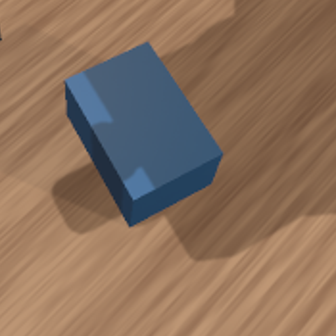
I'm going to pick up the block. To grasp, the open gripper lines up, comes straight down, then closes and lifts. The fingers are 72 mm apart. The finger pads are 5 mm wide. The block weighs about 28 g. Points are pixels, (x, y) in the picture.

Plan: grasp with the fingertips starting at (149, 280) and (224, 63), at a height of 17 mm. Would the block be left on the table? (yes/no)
yes
